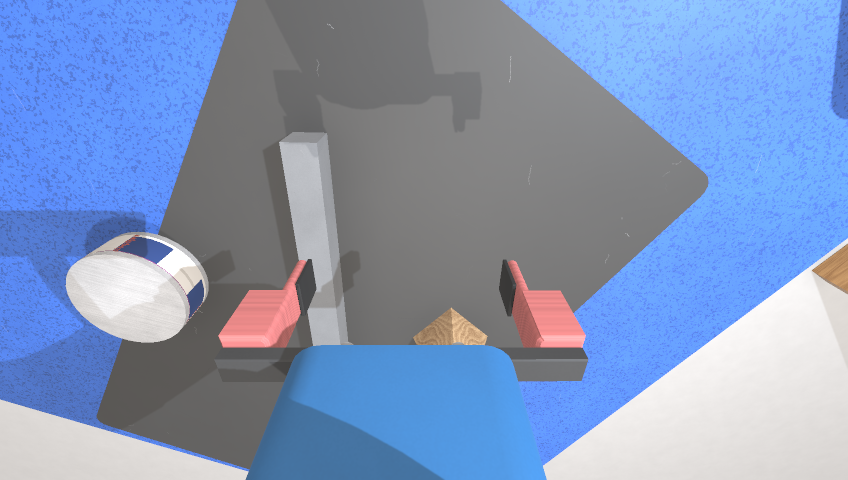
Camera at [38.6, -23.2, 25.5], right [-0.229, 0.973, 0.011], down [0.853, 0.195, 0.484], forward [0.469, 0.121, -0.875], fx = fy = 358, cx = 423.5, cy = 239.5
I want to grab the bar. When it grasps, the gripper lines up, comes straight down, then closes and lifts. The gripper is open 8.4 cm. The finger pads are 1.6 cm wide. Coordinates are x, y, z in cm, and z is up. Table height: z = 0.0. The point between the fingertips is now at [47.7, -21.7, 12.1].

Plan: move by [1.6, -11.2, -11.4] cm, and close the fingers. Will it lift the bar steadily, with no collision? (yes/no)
no
